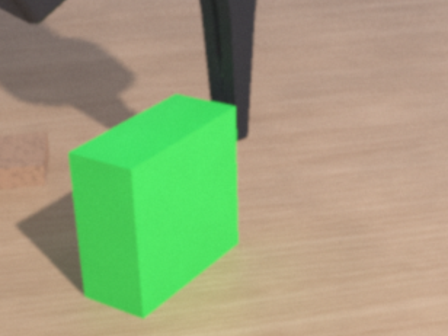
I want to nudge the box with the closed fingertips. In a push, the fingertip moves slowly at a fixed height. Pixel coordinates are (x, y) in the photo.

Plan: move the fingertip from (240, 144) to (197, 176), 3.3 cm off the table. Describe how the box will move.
It slides along with almost no turn.
